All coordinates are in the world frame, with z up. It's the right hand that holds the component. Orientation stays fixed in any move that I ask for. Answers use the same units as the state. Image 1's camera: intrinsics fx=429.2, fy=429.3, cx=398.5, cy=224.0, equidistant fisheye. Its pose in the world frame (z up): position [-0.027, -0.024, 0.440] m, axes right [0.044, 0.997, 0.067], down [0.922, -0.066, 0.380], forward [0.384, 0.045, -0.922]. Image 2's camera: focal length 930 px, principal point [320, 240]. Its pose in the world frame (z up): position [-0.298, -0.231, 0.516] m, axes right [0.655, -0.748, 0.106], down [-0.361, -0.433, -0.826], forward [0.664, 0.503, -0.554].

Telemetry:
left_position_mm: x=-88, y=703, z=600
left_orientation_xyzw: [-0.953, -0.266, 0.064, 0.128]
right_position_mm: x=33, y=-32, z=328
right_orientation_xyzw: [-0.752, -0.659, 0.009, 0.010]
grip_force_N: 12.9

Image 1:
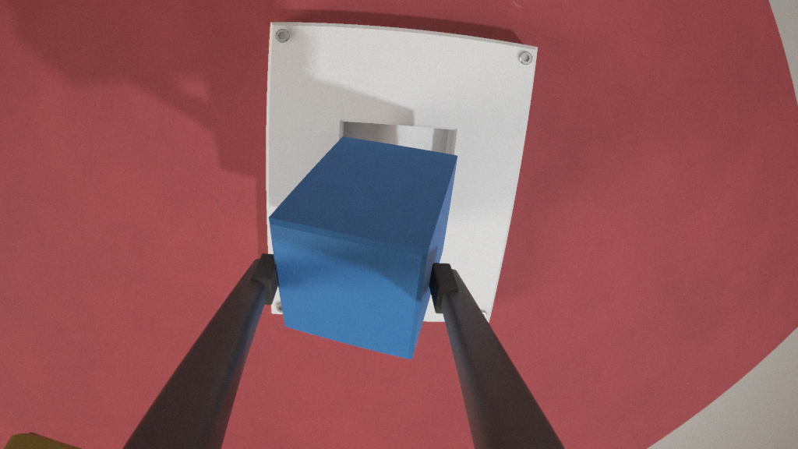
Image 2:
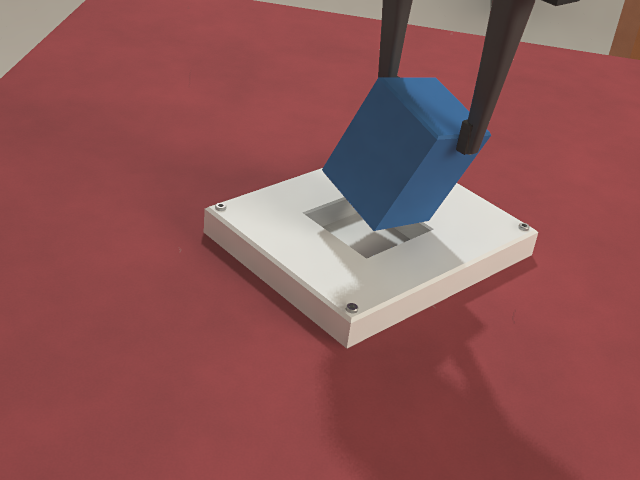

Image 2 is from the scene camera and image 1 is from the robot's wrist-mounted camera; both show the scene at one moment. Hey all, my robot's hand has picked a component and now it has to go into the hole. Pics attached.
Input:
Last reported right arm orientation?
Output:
[-0.752, -0.659, 0.009, 0.010]
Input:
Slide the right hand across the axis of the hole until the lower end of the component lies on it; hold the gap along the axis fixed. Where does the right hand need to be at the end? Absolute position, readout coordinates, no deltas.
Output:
x=31, y=-32, z=328
